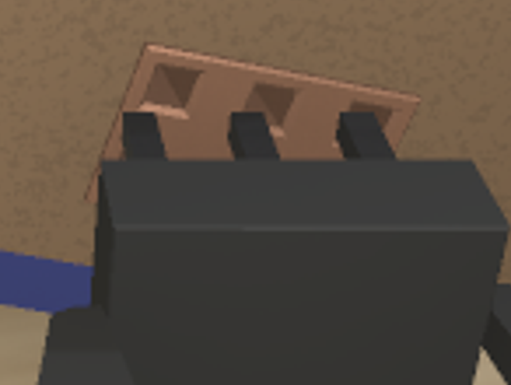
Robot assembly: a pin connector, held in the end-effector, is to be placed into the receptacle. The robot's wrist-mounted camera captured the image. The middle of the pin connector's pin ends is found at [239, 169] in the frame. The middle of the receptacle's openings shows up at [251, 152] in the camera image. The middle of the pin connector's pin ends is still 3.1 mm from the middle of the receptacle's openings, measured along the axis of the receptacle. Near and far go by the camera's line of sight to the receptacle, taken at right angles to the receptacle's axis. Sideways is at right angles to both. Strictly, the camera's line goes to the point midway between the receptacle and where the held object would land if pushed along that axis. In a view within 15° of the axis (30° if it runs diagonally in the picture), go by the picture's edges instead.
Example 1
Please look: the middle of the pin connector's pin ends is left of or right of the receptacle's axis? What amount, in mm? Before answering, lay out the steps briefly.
Leading end at [239, 169], receptacle at [251, 152]
Gap along the axis ≈ 3.1 mm
Pushed straight in, it lands at [232, 155]
Its miss has a component of 18.3 px left
Scale that way ≈ 8.77 px/mm
Offset = 18.3 / 8.77 = 2.1 mm
Answer: Left, 2.1 mm
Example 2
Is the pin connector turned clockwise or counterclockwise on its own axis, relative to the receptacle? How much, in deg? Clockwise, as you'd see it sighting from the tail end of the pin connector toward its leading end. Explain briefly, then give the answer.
Across its leading end, its midline runs from [118, 169] to [362, 168]
Matched to the receptacle, that would run from [125, 142] to [353, 196]
So it's rolled about 16° counterclockwise
Answer: Counterclockwise, 16 degrees
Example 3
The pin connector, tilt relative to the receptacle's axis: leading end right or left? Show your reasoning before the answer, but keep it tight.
Leading end at [239, 169]
20 mm back along its center line: [273, 271]
If it were straight, that would be at [295, 266]
The difference has a component of 21.2 px left
At about 9.79 px/mm, that's 21.2 / 9.79 = 2.2 mm
Its tail end leans asin(2.2 / 20) = 6° that way, so its leading end points right
Answer: Right
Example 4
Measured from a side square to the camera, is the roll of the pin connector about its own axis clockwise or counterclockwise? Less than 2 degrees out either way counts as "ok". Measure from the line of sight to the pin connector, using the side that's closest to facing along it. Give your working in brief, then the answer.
Across its leading end, its midline runs from [118, 169] to [362, 168]
Square to the camera, that would run from [123, 203] to [361, 133]
So it's rolled about 20° clockwise
Answer: Clockwise
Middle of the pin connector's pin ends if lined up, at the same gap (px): [259, 166]
